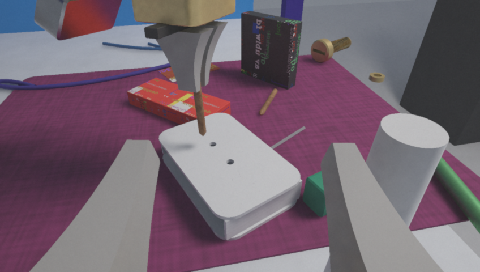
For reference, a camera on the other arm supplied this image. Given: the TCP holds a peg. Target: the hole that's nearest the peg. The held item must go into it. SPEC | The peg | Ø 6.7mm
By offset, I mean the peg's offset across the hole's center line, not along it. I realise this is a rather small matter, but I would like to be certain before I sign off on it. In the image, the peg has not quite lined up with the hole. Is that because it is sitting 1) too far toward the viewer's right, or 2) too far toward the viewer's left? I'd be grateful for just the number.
2
